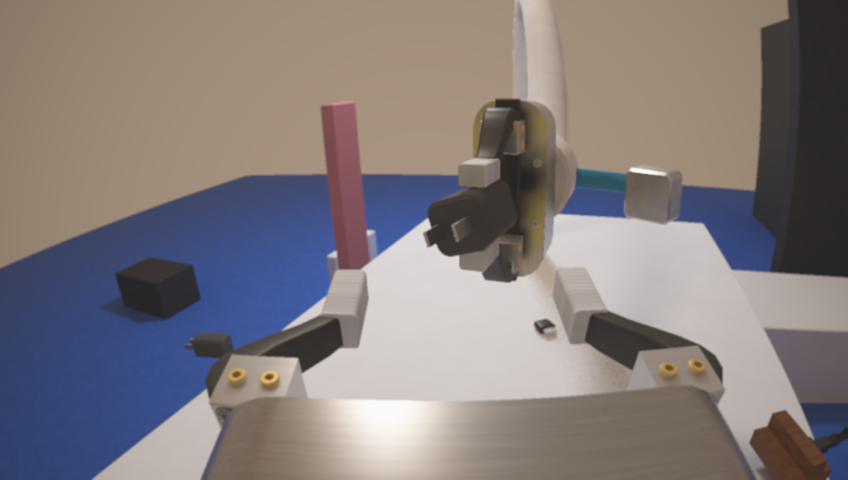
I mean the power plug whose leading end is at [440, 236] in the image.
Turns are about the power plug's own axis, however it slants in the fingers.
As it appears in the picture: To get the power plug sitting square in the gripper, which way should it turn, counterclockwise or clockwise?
Clockwise
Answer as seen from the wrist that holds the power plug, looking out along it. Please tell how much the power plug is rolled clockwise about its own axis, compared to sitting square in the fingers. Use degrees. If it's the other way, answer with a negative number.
+17.8
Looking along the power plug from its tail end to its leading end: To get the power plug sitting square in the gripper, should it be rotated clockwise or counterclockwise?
Counterclockwise
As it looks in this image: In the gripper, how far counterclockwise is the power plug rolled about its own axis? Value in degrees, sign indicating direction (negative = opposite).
+17.8
